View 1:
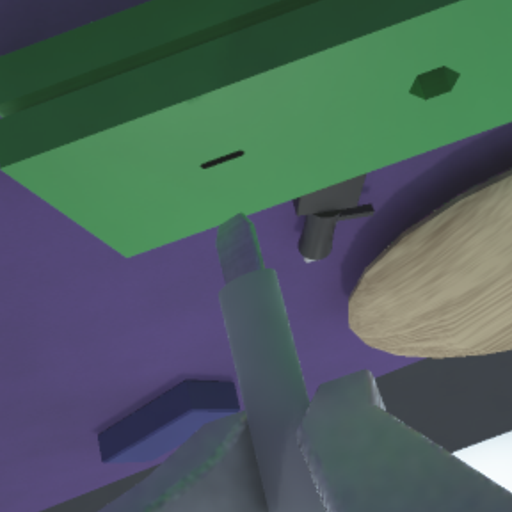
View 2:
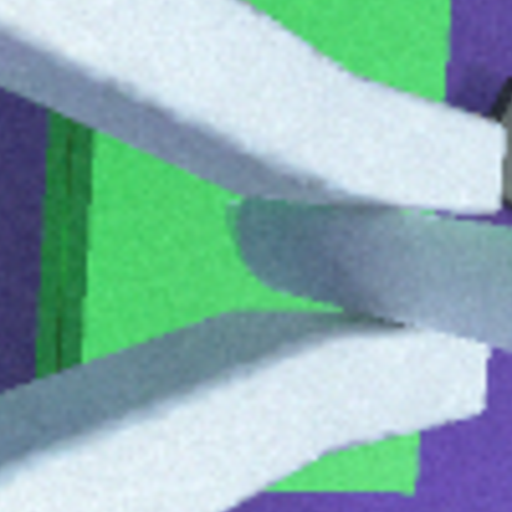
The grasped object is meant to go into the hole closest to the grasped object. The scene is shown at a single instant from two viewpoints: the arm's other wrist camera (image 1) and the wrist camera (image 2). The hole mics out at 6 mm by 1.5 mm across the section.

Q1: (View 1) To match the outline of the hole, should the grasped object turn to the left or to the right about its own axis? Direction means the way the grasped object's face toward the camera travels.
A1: Right
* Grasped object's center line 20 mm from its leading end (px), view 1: x=270, y=378
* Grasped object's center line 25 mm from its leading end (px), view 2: x=349, y=257
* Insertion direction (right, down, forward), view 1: [-0.29, -0.90, 0.32]
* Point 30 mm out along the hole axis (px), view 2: x=390, y=267

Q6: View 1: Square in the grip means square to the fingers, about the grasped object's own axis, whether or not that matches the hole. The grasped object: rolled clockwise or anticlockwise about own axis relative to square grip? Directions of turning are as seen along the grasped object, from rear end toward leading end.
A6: Anticlockwise
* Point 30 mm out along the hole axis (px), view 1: x=277, y=378
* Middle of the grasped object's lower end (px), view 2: x=235, y=234
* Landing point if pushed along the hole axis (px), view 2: x=190, y=225
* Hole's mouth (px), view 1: x=222, y=159
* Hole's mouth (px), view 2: x=256, y=239
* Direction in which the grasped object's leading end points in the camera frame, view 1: [-0.29, -0.90, 0.32]

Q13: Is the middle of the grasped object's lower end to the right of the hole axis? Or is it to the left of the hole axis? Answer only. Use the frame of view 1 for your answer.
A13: Left

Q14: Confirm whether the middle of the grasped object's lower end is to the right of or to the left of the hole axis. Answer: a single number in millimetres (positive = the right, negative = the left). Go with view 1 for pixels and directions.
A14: -0.8

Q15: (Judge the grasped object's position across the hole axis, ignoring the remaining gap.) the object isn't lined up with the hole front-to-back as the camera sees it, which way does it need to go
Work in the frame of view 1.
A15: back, away from the camera

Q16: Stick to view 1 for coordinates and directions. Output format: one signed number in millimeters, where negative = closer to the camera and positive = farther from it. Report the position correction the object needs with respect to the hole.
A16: 5.7
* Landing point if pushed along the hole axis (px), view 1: x=210, y=136
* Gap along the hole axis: 11.6 mm
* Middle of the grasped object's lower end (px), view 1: x=231, y=220
